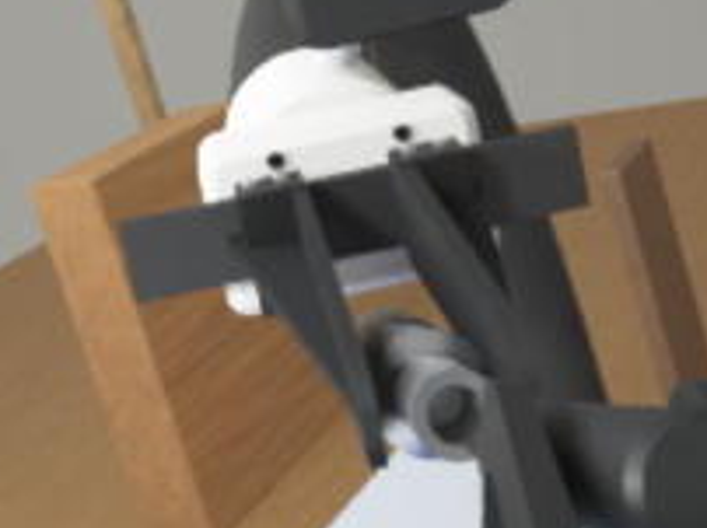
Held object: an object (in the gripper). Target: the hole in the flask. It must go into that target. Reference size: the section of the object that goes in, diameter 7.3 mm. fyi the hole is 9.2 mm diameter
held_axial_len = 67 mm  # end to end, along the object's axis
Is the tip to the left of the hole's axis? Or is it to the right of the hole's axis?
left

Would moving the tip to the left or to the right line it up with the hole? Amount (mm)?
2.8 mm right

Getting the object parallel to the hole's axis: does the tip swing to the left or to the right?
right

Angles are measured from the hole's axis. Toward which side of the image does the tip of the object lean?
Left

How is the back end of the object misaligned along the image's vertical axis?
Tilted up

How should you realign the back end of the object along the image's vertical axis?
Tilt it down

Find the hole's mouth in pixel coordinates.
(457, 415)

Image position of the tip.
(468, 444)

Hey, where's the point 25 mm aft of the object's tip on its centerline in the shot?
(529, 456)

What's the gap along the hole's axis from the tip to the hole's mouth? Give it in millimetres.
Hard to tell from nearly end-on: about 21 to 41 mm. A look from the side would help.

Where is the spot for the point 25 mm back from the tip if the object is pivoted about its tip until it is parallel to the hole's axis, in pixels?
(504, 480)

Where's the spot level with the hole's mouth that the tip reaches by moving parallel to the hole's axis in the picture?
(439, 415)

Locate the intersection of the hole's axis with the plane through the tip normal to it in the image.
(489, 444)
